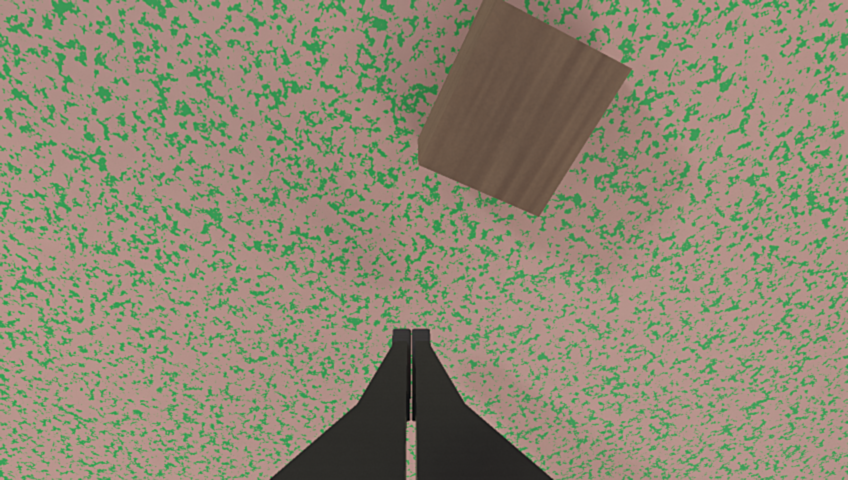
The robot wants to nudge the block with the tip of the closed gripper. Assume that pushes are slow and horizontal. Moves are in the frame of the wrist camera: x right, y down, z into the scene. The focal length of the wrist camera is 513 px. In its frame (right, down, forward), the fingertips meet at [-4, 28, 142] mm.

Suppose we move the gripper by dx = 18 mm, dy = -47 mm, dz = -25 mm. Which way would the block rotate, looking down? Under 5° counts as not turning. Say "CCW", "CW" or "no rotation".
no rotation

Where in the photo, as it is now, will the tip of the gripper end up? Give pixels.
[487, 158]

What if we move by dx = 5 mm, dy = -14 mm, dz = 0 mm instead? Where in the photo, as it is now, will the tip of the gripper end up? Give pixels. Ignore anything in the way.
[429, 291]
